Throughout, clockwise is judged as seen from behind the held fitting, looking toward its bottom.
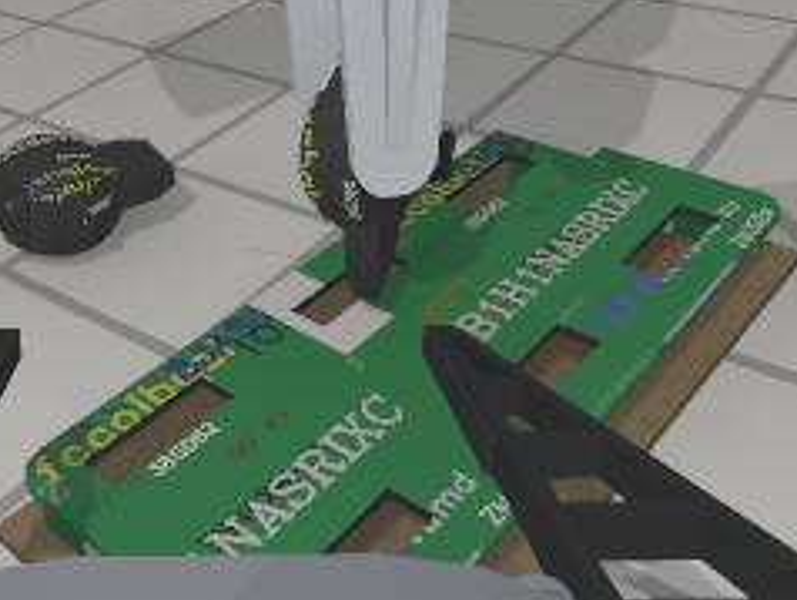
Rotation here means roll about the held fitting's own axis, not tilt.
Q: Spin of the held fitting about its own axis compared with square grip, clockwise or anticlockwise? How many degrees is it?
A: 28.3° clockwise
